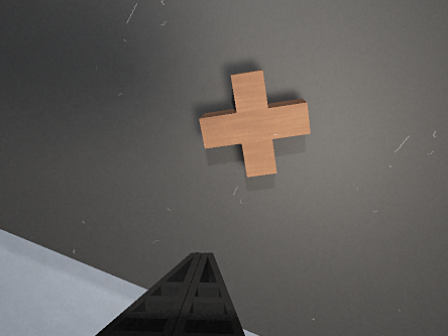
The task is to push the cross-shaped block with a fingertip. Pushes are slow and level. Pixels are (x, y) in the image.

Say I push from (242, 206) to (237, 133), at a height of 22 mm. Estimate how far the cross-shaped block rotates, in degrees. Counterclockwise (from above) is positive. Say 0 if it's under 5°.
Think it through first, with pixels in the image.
In the image, it goes mostly up.
The center of mass is at (254, 122).
The push's line passes left of the center of mass.
Pushing up, left of the center of mass, turns it clockwise.
Answer: -10
